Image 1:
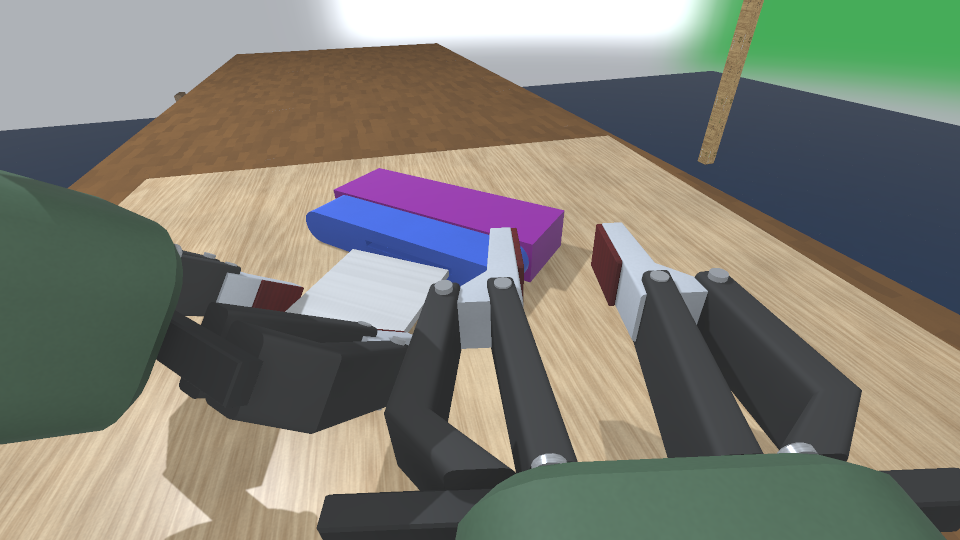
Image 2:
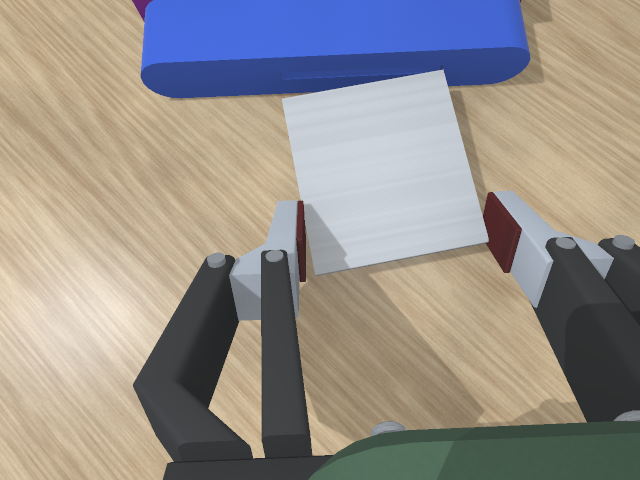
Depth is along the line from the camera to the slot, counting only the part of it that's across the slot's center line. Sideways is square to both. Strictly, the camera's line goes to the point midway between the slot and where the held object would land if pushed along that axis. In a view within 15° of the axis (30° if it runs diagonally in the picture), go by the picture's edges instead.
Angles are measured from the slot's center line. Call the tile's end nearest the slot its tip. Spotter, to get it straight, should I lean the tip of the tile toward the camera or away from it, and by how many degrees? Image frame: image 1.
Toward the camera, 4°
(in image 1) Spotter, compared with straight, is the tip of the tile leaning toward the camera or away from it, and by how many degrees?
Away from the camera, 4°
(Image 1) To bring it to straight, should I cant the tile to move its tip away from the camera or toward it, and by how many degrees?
Tip toward the camera, 4°
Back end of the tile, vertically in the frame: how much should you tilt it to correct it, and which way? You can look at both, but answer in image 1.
9°, up
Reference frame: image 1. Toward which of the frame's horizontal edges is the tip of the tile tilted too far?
Toward the top edge
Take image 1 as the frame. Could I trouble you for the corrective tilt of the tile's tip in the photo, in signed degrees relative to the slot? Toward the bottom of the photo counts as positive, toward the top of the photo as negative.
+9°
